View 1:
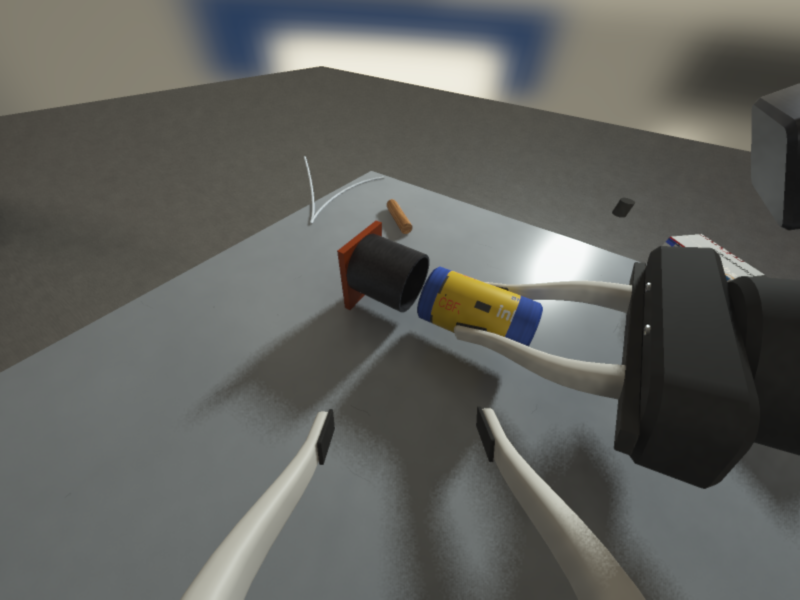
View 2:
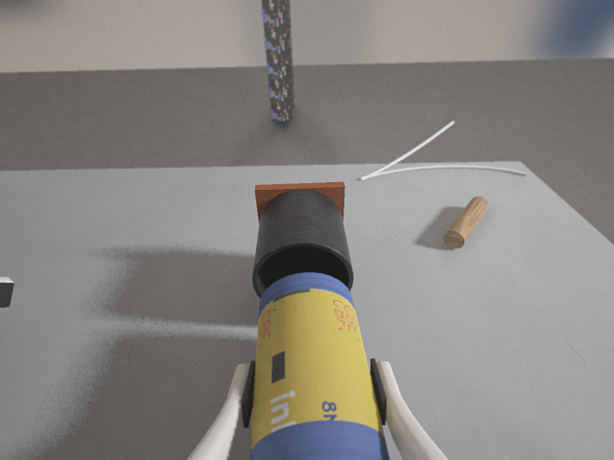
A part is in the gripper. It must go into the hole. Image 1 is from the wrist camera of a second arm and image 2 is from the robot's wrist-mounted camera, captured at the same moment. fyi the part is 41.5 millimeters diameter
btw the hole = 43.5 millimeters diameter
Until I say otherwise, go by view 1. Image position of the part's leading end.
(428, 291)
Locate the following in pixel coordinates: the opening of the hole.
(415, 284)
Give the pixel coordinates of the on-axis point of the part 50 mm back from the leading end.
(492, 317)
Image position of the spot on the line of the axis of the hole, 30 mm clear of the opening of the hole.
(451, 300)
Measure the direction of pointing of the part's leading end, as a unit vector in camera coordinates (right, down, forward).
[-0.88, -0.37, 0.31]
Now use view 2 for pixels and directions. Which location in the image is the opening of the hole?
(303, 282)
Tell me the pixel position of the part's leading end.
(305, 303)
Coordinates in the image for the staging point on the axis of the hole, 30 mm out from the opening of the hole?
(304, 335)
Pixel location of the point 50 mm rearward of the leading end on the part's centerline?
(315, 417)
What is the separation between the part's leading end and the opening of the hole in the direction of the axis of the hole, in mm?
10.9 mm
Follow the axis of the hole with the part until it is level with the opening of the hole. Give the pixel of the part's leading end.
(305, 286)
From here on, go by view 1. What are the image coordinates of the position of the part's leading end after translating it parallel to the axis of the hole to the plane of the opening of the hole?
(415, 286)
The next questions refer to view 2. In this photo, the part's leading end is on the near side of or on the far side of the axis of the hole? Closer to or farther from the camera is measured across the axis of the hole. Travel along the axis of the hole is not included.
Far side
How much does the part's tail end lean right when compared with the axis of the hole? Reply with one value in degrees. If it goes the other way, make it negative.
+2
